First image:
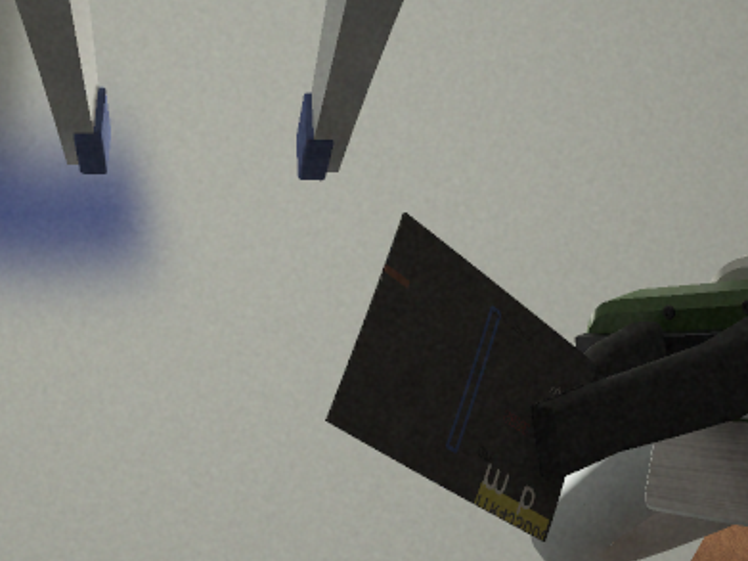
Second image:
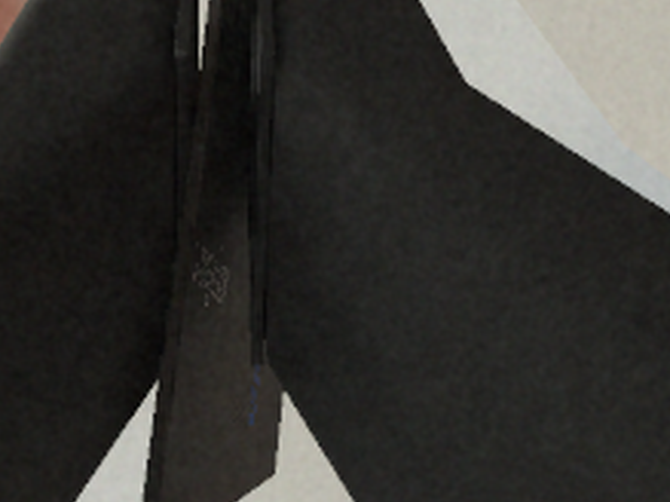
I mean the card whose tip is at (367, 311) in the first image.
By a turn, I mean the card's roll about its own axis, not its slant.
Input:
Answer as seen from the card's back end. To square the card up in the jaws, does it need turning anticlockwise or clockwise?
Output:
anticlockwise
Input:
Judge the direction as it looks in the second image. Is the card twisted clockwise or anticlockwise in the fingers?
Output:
clockwise
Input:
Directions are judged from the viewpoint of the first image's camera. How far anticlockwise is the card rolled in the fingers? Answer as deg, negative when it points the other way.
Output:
6
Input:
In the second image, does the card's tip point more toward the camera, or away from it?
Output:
away
